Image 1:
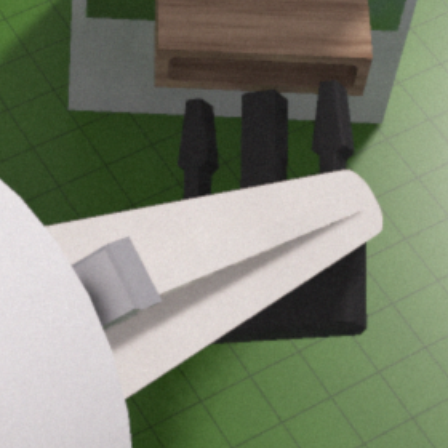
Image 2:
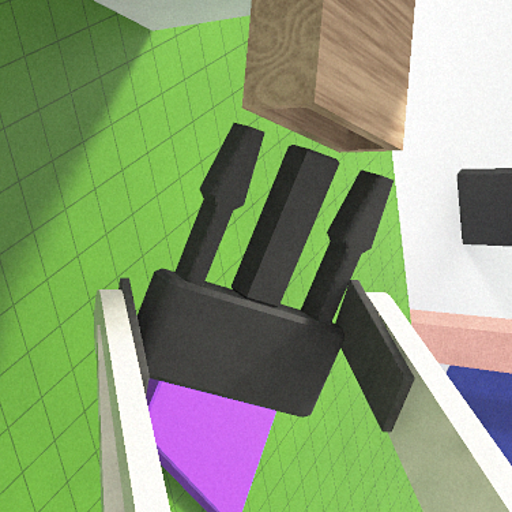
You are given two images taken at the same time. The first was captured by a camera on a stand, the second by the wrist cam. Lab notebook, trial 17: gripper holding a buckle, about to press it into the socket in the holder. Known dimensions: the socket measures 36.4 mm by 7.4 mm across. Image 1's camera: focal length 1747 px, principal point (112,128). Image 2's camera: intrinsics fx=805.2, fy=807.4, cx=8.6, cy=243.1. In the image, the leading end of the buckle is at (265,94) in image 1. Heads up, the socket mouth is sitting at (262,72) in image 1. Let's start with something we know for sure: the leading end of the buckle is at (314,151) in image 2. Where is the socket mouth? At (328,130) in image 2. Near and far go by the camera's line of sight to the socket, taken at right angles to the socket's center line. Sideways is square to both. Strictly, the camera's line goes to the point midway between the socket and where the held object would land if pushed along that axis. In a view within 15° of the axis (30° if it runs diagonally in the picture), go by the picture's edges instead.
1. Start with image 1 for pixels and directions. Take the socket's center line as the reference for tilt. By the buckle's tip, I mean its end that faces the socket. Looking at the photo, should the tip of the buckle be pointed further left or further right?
It should be pointed further left.

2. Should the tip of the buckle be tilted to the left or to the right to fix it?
The tip should be tilted to the left.

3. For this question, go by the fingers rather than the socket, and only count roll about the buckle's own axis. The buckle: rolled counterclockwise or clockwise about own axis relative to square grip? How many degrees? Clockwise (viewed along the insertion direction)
clockwise, 12 degrees

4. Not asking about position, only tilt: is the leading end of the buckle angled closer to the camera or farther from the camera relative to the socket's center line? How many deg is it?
closer, 18 degrees

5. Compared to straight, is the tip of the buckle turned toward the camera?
Yes

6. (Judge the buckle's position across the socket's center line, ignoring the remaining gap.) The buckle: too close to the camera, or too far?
Too far

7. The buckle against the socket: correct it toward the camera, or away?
toward the camera

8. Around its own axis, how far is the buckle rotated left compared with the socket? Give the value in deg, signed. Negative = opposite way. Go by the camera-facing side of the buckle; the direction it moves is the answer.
31

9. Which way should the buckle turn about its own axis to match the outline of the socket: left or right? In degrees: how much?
right, 31 degrees

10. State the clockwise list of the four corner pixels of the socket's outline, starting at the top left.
(169,56), (359,65), (353,88), (166,80)

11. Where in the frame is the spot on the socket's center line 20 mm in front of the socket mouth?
(265,157)

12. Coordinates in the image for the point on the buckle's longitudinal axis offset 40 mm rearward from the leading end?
(262,298)

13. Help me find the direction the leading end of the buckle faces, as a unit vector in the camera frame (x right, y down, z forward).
[0.04, -0.95, 0.30]

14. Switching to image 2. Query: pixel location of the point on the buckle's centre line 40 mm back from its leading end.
(230,354)

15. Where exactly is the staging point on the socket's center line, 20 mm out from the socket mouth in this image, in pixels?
(318,244)

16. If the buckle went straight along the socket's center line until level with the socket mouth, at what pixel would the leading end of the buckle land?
(316,132)

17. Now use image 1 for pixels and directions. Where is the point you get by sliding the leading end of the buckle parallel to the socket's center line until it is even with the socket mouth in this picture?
(264,80)

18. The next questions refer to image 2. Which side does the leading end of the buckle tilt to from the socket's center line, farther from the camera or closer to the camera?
closer

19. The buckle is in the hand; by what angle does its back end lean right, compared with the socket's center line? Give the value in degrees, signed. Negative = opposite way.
-17

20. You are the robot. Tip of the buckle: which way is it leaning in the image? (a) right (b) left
a
